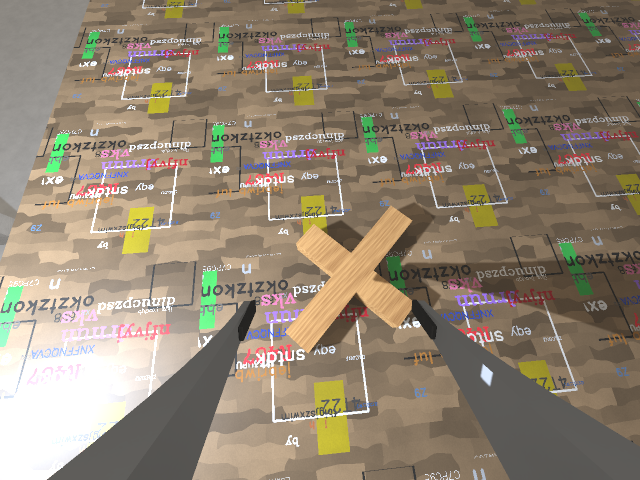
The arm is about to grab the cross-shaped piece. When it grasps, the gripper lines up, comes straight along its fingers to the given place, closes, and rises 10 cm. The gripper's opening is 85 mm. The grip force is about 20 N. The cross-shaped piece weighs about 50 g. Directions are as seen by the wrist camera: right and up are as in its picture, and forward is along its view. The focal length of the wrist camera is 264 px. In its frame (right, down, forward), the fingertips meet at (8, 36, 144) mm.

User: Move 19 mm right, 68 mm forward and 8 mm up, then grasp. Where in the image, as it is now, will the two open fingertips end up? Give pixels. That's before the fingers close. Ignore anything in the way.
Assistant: (300, 274) and (405, 274)

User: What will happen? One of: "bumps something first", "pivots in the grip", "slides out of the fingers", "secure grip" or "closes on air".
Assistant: secure grip

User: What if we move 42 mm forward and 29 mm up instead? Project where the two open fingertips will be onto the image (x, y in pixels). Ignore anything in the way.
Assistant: (270, 248) and (391, 248)

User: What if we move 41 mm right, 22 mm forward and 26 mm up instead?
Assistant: (329, 255) and (463, 254)

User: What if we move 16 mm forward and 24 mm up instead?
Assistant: (262, 260) and (402, 259)

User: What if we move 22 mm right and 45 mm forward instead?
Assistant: (301, 290) and (420, 289)

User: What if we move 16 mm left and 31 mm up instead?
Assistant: (227, 249) and (383, 248)

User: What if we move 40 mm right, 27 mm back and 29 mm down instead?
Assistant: (331, 386) and (523, 384)

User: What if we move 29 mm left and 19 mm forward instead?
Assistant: (215, 297) and (353, 297)
